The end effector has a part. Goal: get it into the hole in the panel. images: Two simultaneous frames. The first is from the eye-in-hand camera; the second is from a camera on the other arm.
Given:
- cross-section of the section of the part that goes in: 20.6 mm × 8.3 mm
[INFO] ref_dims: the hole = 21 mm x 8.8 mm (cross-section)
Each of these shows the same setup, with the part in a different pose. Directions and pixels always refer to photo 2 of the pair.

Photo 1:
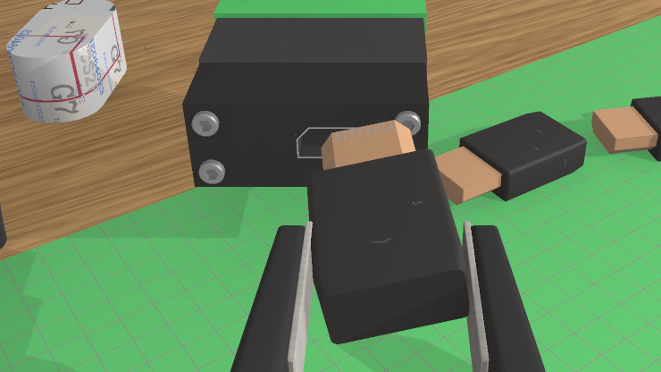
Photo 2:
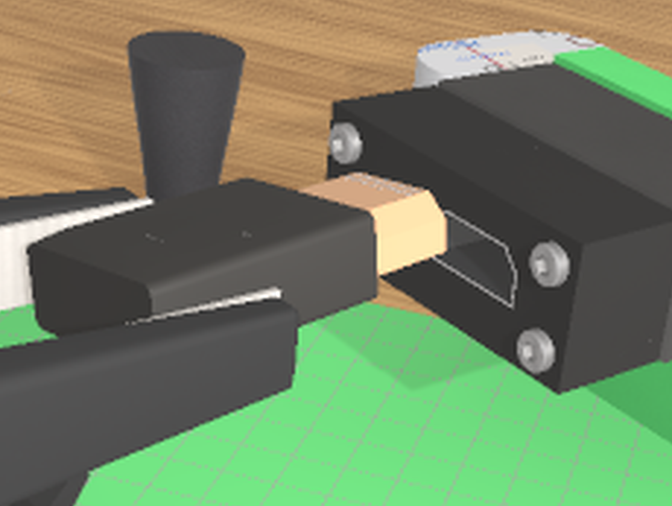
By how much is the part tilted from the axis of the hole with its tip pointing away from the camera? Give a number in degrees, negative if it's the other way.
6
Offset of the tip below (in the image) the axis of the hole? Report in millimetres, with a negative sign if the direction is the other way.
-9.4
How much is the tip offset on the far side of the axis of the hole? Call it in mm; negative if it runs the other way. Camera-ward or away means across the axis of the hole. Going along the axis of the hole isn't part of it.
-15.3
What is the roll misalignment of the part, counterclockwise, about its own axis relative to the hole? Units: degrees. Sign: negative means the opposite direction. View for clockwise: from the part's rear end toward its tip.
10
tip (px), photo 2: (394, 208)

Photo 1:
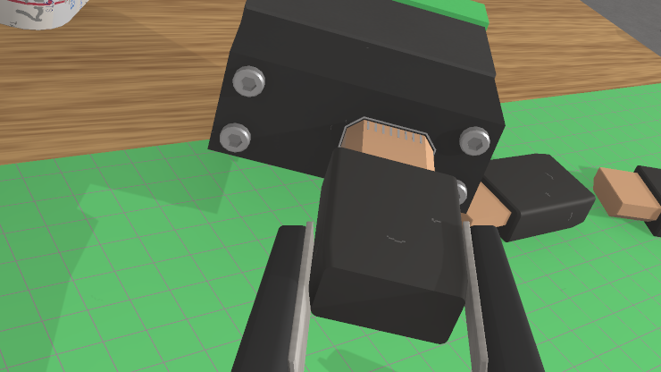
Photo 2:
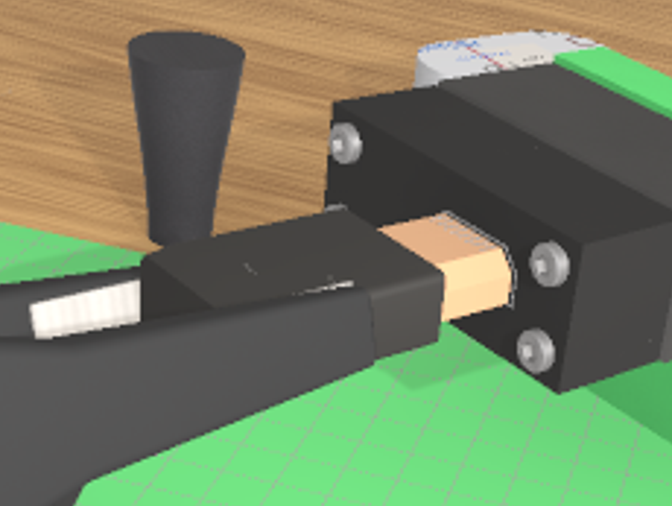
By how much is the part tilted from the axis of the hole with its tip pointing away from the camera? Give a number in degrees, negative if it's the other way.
0
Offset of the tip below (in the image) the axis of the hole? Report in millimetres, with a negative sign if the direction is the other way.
-0.1
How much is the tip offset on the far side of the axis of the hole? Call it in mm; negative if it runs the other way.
0.1
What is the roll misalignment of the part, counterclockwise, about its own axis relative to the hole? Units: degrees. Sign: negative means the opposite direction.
0
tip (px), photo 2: (470, 254)
